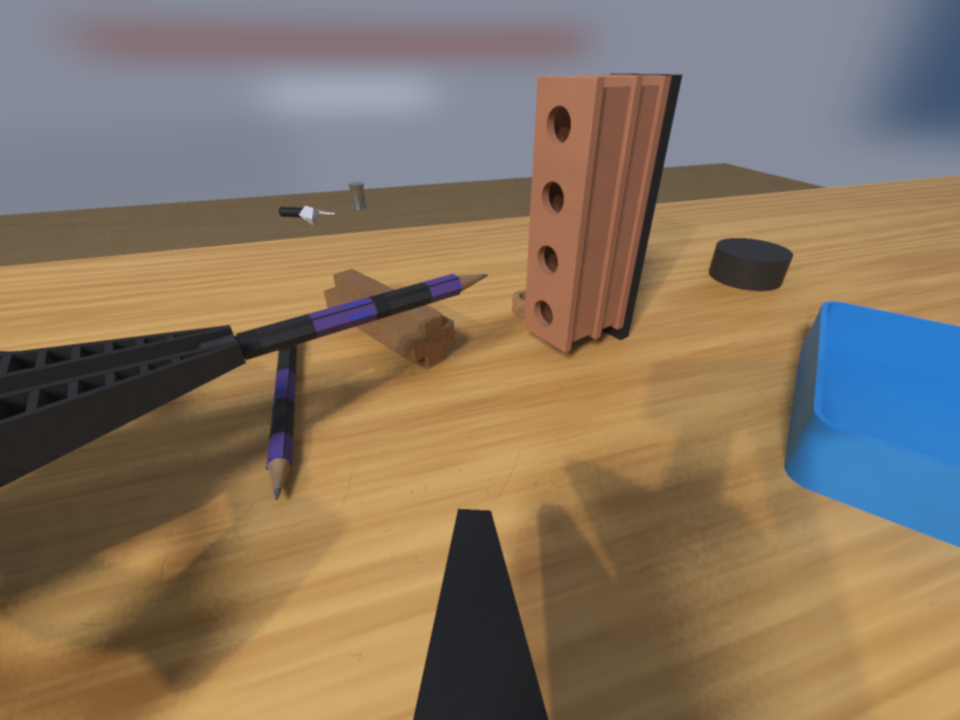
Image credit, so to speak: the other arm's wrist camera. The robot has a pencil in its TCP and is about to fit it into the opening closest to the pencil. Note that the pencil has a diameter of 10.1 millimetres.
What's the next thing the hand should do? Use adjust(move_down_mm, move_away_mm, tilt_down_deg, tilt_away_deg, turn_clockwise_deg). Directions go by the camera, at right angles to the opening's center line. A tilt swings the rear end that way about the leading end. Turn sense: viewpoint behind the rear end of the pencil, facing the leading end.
adjust(1.3, 0.6, 0, 0, 0)

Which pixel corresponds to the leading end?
(487, 275)

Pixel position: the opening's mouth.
(547, 260)

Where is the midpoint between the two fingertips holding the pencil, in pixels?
(237, 343)

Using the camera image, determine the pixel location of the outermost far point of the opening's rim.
(538, 262)

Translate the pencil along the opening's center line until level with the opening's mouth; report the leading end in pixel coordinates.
(547, 257)
